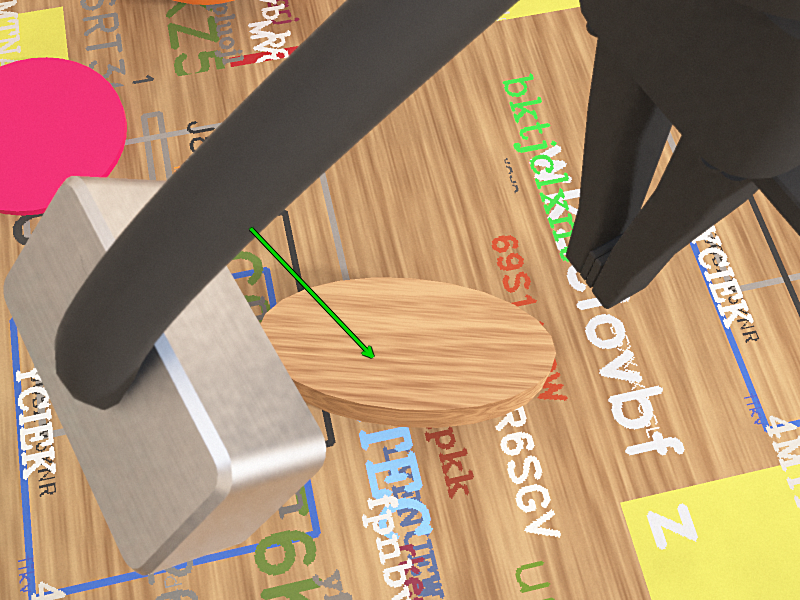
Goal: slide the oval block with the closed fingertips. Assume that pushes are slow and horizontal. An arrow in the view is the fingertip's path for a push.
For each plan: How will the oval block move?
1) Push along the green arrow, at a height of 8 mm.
It slides, and turns counterclockwise by about 20° (seen from above).
